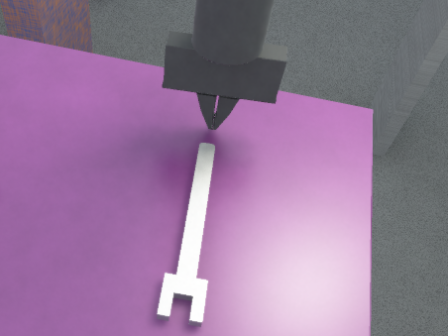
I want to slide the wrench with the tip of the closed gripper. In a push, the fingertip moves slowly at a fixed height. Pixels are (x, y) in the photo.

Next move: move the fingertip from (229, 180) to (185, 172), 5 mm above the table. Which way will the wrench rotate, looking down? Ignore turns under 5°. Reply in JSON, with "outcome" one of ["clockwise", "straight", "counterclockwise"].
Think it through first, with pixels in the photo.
In the photo, it goes mostly left.
The center of mass is at (193, 230).
The push's line passes above the center of mass.
Pushing left, above the center of mass, turns it counterclockwise.
Answer: {"outcome": "counterclockwise"}
